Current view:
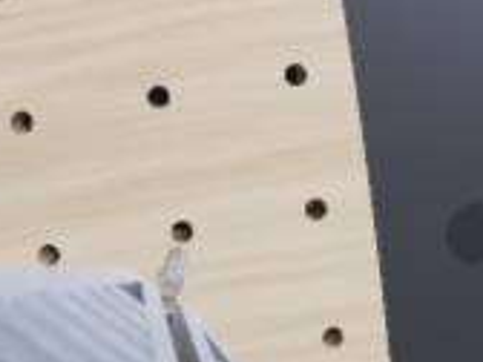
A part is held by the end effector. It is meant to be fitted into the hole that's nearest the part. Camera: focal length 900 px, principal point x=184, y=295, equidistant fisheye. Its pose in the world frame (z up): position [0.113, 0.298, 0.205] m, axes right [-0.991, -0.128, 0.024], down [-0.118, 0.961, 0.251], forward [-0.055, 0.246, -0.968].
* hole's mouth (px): x=182, y=232
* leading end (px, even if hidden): x=178, y=258
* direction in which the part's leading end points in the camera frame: [0.05, -0.19, 0.98]
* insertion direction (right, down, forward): [-0.02, -0.25, 0.97]
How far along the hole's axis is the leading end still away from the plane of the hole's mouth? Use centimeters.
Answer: Hard to tell from nearly end-on: about 0.10 to 2.10 cm. A look from the side would help.
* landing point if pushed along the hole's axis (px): x=177, y=243
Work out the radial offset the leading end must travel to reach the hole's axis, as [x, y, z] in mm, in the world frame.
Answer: [-0.7, -2.7, 0.0]
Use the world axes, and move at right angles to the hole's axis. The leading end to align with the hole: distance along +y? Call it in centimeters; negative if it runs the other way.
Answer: -0.27
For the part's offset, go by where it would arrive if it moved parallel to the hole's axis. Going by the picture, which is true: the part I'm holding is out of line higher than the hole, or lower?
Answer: lower
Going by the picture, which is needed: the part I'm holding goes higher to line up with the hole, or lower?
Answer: higher
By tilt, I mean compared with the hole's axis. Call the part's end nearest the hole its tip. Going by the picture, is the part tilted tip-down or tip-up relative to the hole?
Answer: tip-down
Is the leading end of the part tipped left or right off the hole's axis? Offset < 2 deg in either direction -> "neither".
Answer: right
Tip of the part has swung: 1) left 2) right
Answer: 2
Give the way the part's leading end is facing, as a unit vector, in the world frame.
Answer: [-0.08, 0.05, -1.00]
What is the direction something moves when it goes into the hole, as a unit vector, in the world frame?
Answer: [0.00, 0.00, -1.00]
